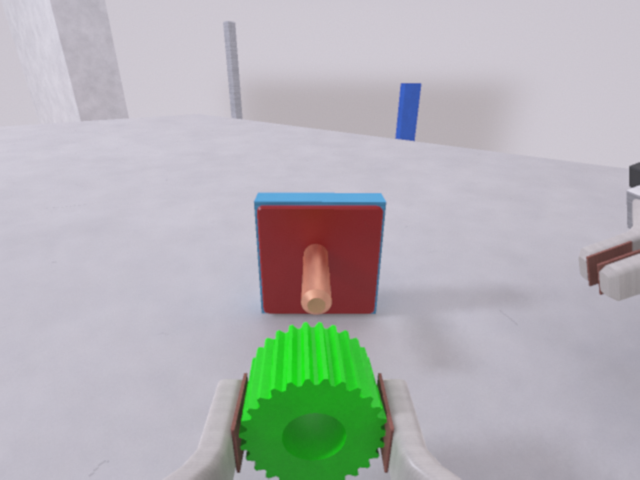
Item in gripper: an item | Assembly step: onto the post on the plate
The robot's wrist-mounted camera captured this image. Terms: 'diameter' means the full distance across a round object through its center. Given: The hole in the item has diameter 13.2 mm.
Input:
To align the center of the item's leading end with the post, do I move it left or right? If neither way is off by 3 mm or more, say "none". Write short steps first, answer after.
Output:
Leading end at (310, 372), post at (316, 305)
Gap along the axis ≈ 28.3 mm
Pushed straight on, it lands at (311, 307)
Its miss has a component of 4.9 px left
Scale that way ≈ 3.07 px/mm
Offset = 4.9 / 3.07 = 1.6 mm
So: none

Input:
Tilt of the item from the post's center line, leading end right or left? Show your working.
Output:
Leading end at (310, 372)
10 mm back along its center line: (312, 404)
If it were straight, that would be at (310, 405)
The difference has a component of 1.9 px right
At about 4.4 px/mm, that's 1.9 / 4.4 = 0.4 mm
Its rear end leans asin(0.4 / 10) = 2° that way, so its leading end points left
So: left

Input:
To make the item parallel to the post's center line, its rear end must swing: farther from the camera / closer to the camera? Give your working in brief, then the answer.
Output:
If it were straight, the item would be seen about 45° from end-on
It's seen about 42° from end-on
Its rear end leans 45 - 42 = 3° closer to the camera, so its leading end points farther from the camera
So: farther
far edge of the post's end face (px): (316, 313)
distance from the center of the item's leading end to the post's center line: 1.8 mm
